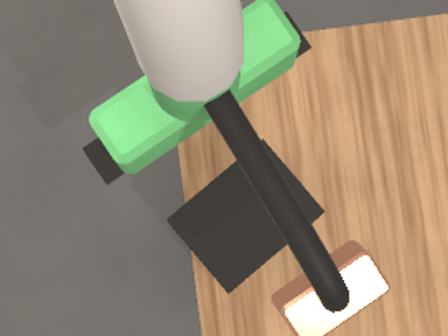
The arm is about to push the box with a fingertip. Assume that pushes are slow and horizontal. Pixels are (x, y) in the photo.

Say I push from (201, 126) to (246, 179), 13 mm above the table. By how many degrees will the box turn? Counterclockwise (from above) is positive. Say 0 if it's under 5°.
-11
